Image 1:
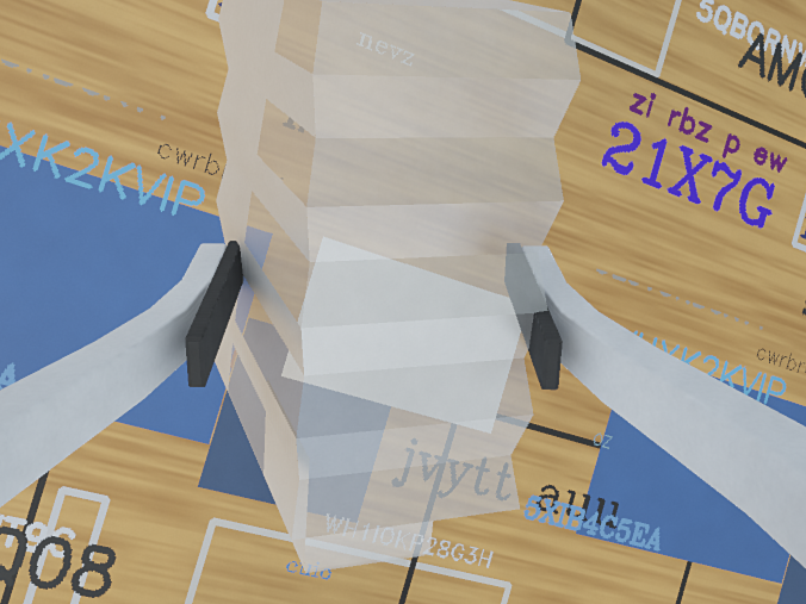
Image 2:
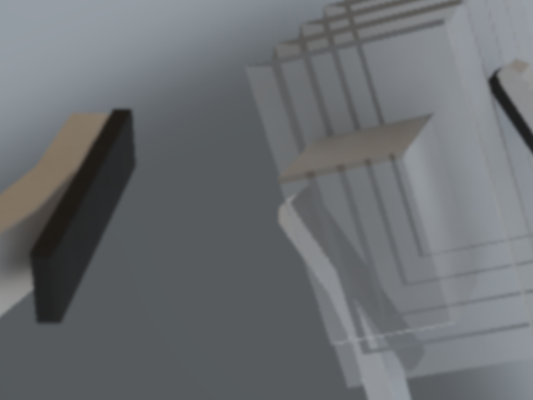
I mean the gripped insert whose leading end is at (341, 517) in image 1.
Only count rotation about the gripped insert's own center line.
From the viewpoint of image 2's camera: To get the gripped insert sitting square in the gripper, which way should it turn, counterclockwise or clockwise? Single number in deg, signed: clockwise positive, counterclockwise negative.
-18.9
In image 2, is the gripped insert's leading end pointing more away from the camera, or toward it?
toward
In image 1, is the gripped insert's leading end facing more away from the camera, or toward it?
away
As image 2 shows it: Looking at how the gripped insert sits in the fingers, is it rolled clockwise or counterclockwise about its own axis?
clockwise
